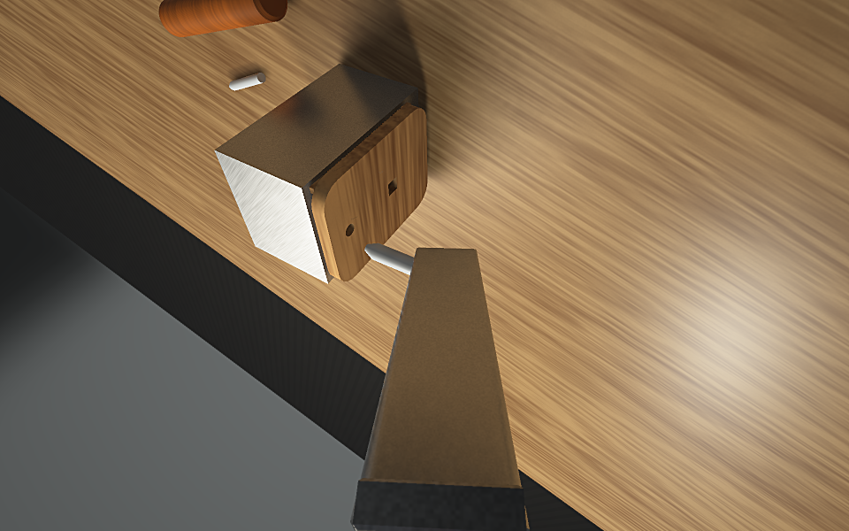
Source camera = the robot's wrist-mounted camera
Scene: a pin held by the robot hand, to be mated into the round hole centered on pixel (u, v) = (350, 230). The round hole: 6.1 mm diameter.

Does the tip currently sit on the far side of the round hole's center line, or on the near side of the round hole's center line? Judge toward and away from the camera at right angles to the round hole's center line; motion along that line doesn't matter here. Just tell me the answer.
Near side

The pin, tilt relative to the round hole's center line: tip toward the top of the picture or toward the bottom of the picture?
Down
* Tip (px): (367,247)
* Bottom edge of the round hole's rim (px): (347,236)
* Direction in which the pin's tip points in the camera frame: [-0.87, -0.35, 0.34]
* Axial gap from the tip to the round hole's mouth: 33 mm
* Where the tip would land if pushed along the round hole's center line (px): (291,212)
